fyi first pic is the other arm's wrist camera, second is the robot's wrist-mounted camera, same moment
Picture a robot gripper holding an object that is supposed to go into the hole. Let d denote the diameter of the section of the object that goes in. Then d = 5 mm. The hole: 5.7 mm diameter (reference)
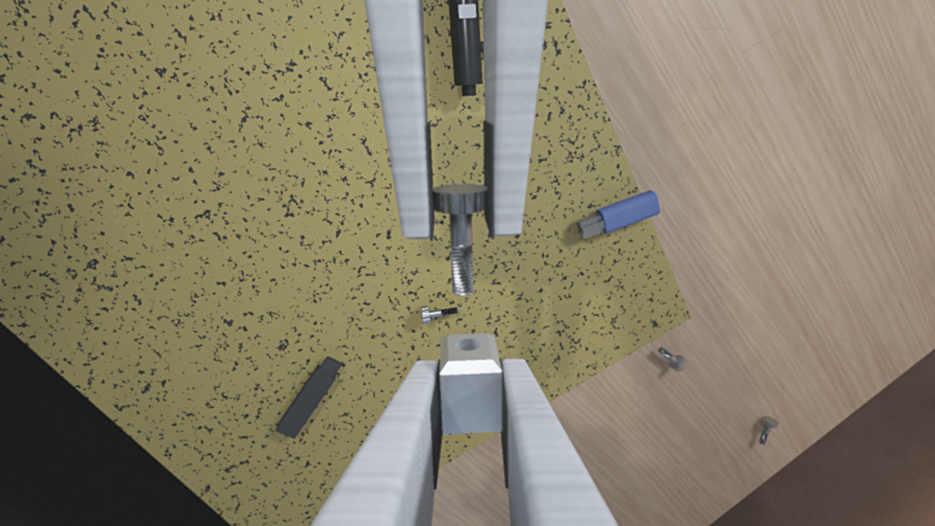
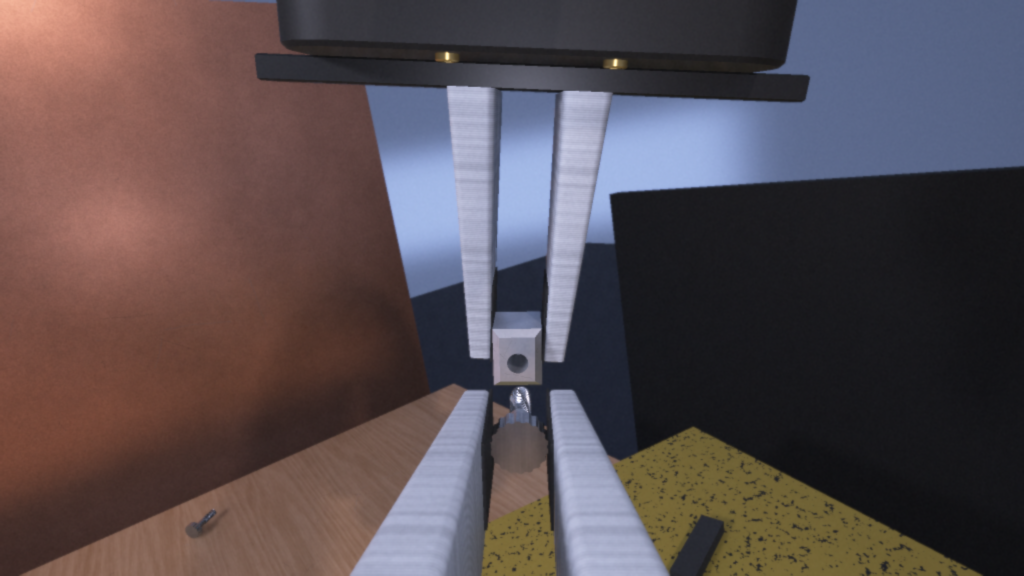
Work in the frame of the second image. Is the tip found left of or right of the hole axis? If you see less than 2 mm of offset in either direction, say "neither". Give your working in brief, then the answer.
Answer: Tip at [520, 395], hole at [517, 363]
Gap along the axis ≈ 11.5 mm
Pushed straight in, it lands at [521, 376]
Its miss has a component of 3.8 px right
Scale that way ≈ 3.77 px/mm
Offset = 3.8 / 3.77 = 1.0 mm
Answer: neither
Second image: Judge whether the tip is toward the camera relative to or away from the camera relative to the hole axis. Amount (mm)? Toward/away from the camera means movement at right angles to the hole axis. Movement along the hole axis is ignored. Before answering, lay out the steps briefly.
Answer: The second image: tip at [520, 395], hole at [517, 363]
The first image: tip at [462, 291], hole at [468, 344]
Let g be the gap along the axis, d the offset away from the second image's camera, and s the offset to the right in the second image
s ≈ 1.0 mm
In the second image it looks 7.7 mm out along the axis: 0.39 g + 0.92 d - 0.01 s = 7.7
In the first image it looks 11.8 mm out along the axis: 0.88 g + 0.48 d + 0.01 s = 11.8
Solving: g = 11.5 mm, d = 3.5 mm
Answer: 3.5 mm away
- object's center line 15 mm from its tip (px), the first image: [460, 227]
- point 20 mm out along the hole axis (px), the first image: [466, 260]
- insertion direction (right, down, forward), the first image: [0.02, 0.95, 0.33]
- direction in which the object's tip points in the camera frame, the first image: [0.02, 0.95, 0.33]
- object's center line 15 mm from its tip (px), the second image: [519, 426]
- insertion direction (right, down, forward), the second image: [0.03, -0.25, 0.97]
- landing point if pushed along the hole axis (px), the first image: [463, 337]
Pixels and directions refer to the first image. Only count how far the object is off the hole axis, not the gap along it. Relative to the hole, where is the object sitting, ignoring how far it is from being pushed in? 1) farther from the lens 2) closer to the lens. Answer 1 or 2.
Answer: 1
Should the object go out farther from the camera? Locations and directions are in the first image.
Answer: No
